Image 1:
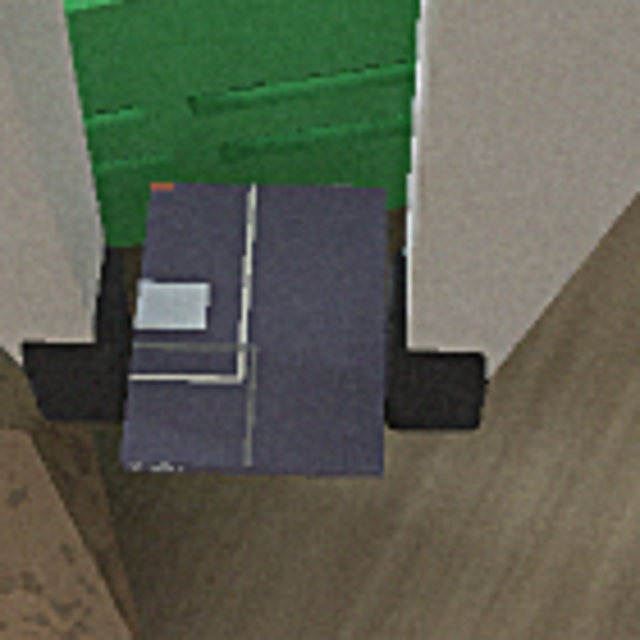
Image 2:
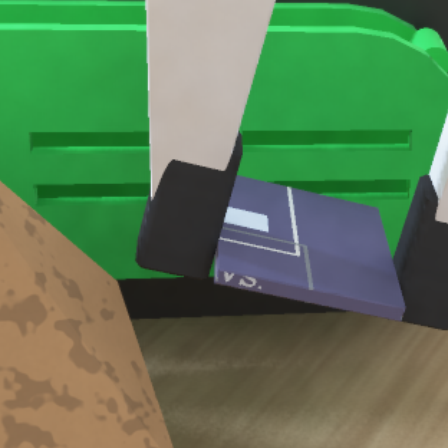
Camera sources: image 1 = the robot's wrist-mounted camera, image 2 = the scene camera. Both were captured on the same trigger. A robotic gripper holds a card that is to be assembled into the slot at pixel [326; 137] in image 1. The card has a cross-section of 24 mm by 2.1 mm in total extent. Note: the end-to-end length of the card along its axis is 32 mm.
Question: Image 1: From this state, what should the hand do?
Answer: Roll the card 15.2 deg counterclockwise, as seen from its tail end. Shift the card 6 mm right and 1 mm away from the camera. Then slide it straight in.
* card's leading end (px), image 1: (269,189)
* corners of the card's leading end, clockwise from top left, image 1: (152,181), (386,185), (385,198), (154,194)
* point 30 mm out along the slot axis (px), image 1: (317,382)
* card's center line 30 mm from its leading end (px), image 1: (253,451)
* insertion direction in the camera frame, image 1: [0.03, -0.84, 0.55]
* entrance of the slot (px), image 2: (327,190)
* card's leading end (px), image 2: (297,195)
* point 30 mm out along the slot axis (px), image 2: (345,278)
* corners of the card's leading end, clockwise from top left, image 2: (217,169), (377,207), (373,219), (213,182)
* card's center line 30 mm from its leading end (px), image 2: (311,289)
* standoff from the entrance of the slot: 8 mm
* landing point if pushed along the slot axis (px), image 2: (294,173)
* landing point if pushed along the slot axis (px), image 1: (273,127)

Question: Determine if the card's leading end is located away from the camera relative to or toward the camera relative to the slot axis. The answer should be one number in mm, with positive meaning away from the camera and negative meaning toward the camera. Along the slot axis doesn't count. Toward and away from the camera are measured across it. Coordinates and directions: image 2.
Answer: -4

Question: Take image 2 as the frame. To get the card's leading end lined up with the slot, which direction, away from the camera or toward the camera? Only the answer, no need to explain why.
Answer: away
